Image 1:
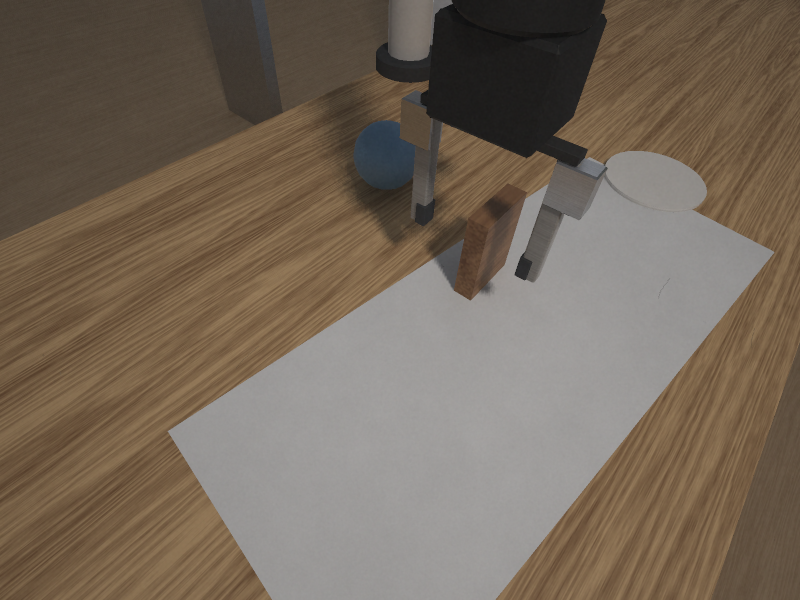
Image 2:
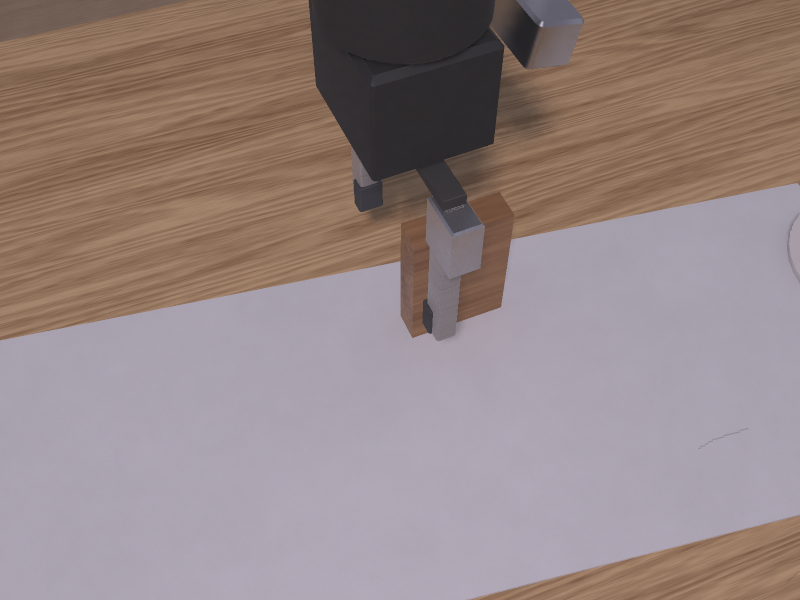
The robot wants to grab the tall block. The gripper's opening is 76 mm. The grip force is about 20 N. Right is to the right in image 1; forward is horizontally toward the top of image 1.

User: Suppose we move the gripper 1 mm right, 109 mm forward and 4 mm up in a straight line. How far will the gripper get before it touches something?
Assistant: About 48 mm
